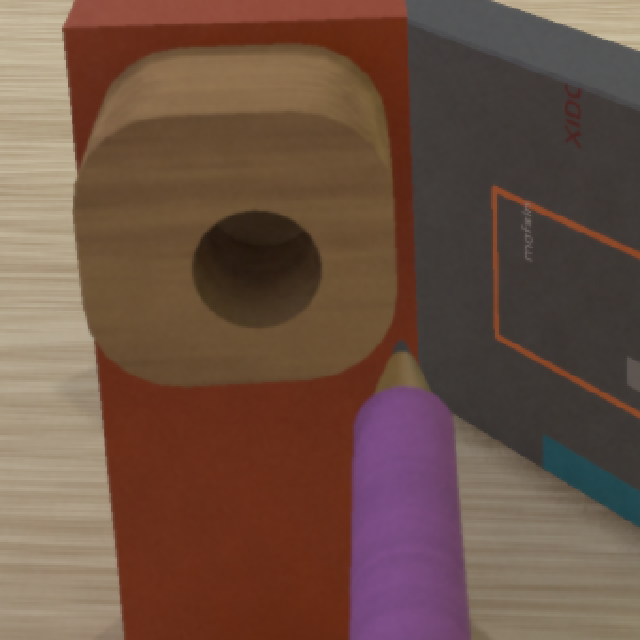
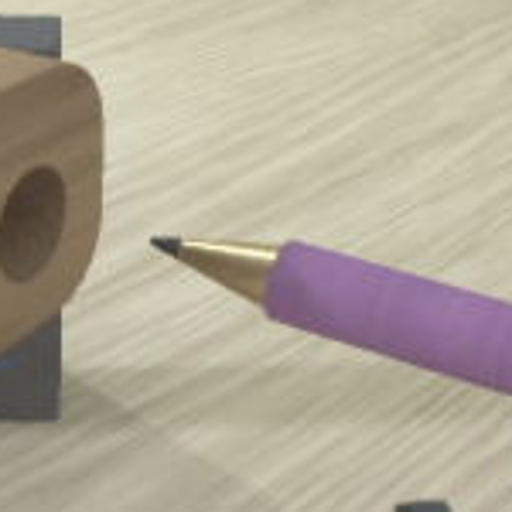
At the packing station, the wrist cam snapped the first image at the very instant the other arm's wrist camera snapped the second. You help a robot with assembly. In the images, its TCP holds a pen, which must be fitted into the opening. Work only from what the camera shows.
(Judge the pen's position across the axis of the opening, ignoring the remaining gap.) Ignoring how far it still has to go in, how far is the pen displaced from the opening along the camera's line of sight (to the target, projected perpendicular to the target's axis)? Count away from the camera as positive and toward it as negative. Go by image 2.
+16.7 mm

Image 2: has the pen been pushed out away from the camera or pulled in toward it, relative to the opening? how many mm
pushed out away from the camera, 16.7 mm

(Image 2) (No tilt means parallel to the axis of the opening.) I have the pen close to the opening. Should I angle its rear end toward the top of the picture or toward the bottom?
Top

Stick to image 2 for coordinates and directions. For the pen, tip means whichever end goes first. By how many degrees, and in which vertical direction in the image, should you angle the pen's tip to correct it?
2° down
